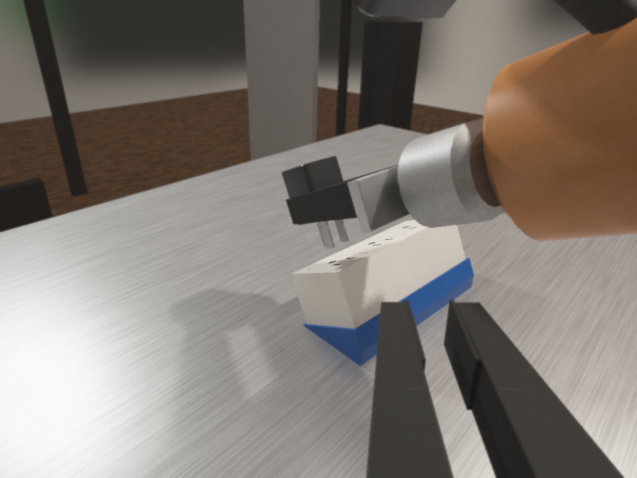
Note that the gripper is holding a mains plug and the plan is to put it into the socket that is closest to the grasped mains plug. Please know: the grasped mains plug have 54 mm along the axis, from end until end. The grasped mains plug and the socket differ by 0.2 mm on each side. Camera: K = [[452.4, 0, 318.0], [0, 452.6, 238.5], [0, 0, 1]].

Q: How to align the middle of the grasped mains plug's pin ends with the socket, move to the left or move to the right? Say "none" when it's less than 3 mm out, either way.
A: none

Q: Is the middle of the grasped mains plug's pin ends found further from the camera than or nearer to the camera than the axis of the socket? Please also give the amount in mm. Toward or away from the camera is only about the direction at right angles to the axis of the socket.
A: Unclear from this view: probably between 13.0 mm nearer and 2.0 mm further. I'd look again from closer, or from another side.

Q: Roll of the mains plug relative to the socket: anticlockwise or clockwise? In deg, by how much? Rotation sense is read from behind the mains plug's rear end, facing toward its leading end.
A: 0.0°

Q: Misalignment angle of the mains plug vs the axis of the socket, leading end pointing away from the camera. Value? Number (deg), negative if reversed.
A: 0.0

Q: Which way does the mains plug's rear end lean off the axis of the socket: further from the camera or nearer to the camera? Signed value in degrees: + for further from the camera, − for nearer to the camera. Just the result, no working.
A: 0.0
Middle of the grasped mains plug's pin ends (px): (333,245)
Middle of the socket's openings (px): (337,261)
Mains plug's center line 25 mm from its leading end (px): (321,208)
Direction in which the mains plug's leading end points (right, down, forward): [0.29, 0.95, 0.13]
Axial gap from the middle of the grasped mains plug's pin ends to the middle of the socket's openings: 11.0 mm
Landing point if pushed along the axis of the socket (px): (337,261)
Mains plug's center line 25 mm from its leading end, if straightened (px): (321,208)
